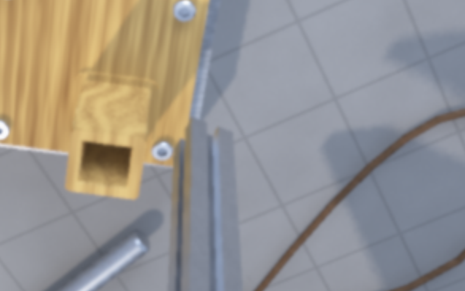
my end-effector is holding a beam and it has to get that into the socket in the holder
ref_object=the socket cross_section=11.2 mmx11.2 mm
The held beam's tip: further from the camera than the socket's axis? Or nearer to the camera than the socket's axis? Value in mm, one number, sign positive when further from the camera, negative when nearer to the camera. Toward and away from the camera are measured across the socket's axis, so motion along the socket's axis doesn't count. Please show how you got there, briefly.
Tip at [203, 141], socket at [105, 165]
Gap along the axis ≈ 0.2 mm
Pushed straight in, it lands at [203, 140]
Its miss has a component of 32.3 px nearer to the camera
Scale that way ≈ 3.66 px/mm
Offset = 32.3 / 3.66 = 8.8 mm
Final answer: -8.8

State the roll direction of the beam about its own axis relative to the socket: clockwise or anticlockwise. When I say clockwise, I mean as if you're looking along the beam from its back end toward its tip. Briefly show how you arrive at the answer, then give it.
Across its tip, its midline runs from [182, 133] to [223, 149]
Matched to the socket, that would run from [180, 138] to [225, 144]
So it's rolled about 16° clockwise
Final answer: clockwise

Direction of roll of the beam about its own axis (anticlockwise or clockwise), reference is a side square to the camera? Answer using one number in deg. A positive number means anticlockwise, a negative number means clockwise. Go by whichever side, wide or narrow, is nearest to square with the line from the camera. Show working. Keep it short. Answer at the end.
Across its tip, its midline runs from [182, 133] to [223, 149]
Square to the camera, that would run from [180, 141] to [225, 141]
So it's rolled about 25° clockwise
Final answer: -25

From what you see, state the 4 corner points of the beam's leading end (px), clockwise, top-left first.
[191, 116], [233, 132], [214, 165], [173, 150]

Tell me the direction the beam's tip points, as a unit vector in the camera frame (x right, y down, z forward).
[0.04, -0.41, 0.91]

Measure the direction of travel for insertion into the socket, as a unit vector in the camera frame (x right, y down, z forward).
[0.04, -0.41, 0.91]

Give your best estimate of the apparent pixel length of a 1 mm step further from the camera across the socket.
3.6

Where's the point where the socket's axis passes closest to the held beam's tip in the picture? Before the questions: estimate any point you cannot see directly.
[105, 165]
